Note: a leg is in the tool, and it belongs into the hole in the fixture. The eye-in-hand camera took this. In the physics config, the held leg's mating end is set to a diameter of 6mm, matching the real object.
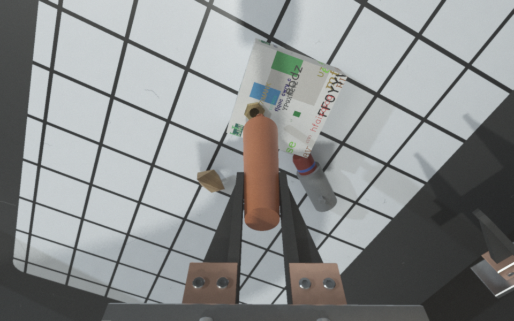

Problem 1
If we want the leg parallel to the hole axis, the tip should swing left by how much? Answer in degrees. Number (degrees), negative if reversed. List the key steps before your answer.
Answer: Tip at [260, 117]
50 mm back along its center line: [261, 164]
If it were straight, that would be at [260, 151]
The difference has a component of 1.1 px right
At about 1.89 px/mm, that's 1.1 / 1.89 = 0.6 mm
Its back end leans asin(0.6 / 50) = 1° that way, so its tip points left
Final answer: -1
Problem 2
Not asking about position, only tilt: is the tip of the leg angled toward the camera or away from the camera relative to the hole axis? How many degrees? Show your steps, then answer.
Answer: Tip at [260, 117]
50 mm back along its center line: [261, 164]
If it were straight, that would be at [260, 151]
The difference has a component of 13.8 px away from the camera
At about 1.67 px/mm, that's 13.8 / 1.67 = 8.3 mm
Its back end leans asin(8.3 / 50) = 10° that way, so its tip points toward the camera
Final answer: 10° toward
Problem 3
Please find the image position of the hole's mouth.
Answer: [254, 113]
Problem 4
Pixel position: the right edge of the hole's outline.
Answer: [259, 113]
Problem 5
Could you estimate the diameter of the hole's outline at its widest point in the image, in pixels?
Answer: 10
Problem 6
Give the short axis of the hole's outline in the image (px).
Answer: 10
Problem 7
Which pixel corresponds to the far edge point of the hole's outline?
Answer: [254, 117]
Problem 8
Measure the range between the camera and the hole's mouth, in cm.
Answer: 20.8 cm
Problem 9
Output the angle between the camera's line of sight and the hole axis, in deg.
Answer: 20
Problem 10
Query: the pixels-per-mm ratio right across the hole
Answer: 1.5
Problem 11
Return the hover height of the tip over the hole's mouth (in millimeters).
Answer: 7.7
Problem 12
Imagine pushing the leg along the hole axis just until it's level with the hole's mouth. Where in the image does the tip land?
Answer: [260, 113]
